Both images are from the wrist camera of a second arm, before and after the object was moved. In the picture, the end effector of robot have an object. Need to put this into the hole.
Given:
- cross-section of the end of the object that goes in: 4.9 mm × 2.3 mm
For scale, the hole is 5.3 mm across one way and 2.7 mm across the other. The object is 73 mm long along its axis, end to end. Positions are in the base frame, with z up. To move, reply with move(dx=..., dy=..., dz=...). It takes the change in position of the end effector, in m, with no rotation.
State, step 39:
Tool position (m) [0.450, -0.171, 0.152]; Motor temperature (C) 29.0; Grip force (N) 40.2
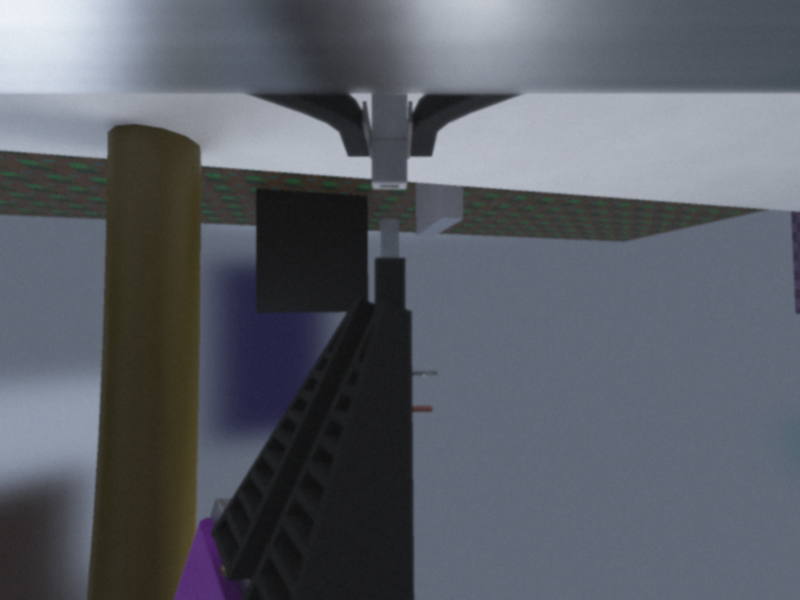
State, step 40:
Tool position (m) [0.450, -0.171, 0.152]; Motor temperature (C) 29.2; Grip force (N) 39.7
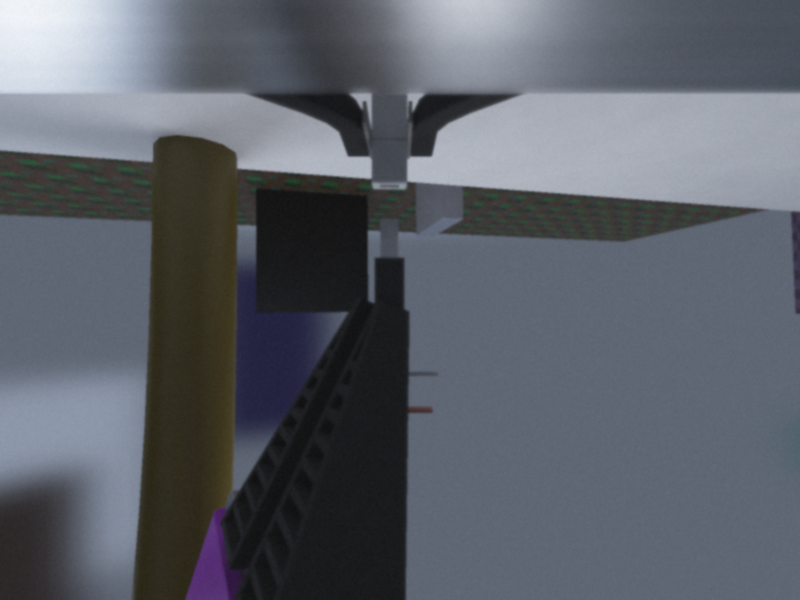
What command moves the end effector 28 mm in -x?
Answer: move(dx=-0.028, dy=0.000, dz=0.000)
